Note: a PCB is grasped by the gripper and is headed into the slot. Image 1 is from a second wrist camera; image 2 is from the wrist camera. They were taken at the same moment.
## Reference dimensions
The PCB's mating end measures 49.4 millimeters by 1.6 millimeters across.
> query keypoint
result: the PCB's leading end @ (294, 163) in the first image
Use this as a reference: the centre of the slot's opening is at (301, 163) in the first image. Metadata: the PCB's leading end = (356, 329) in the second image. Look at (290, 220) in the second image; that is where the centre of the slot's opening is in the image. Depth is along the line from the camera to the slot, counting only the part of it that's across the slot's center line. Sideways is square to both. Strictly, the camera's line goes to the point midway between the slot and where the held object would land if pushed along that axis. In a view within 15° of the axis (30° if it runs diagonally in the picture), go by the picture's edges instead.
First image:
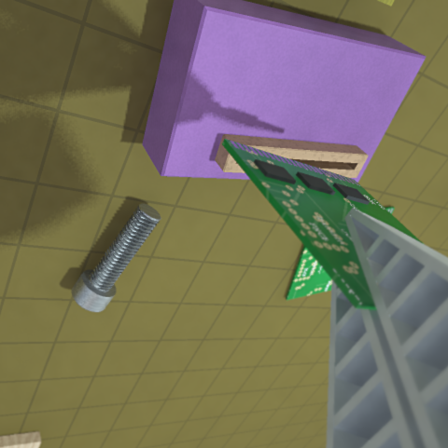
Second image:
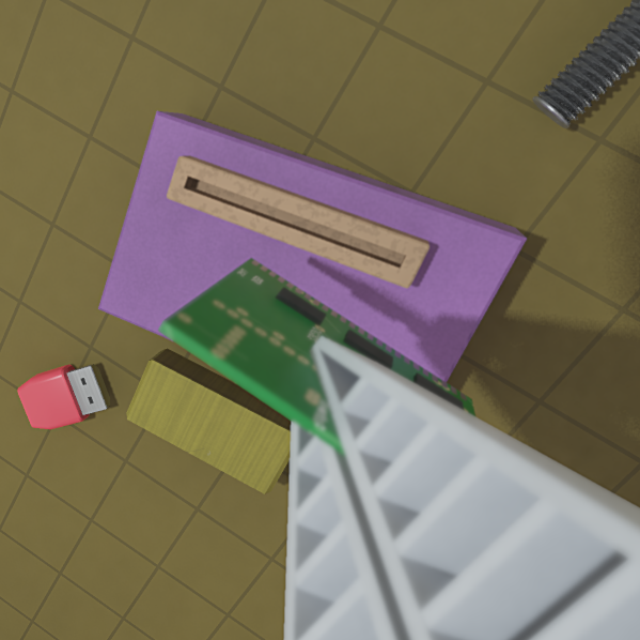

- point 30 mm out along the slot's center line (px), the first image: (352, 215)
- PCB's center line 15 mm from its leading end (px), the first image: (324, 194)
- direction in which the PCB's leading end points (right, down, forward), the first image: [-0.38, -0.64, 0.66]
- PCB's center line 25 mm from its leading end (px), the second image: (344, 365)
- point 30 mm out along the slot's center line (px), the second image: (264, 237)
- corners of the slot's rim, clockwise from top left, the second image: (187, 175), (406, 255), (400, 268), (183, 188)
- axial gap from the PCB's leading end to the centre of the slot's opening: 22 mm
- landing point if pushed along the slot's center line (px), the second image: (363, 306)
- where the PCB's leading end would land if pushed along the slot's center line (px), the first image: (258, 126)

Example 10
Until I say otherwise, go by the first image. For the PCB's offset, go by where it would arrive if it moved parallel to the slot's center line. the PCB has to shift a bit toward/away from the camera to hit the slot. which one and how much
away, 25 mm

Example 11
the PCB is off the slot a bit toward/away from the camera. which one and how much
toward, 25 mm

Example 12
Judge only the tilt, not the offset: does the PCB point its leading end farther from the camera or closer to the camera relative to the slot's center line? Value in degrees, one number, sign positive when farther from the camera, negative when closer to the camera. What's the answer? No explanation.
0.0

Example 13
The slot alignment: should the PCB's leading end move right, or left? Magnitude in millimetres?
1 mm right

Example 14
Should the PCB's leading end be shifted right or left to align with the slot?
right

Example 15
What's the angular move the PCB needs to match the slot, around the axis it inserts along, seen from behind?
11.4 degrees counterclockwise

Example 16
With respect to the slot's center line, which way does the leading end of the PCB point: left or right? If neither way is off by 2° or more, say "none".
none
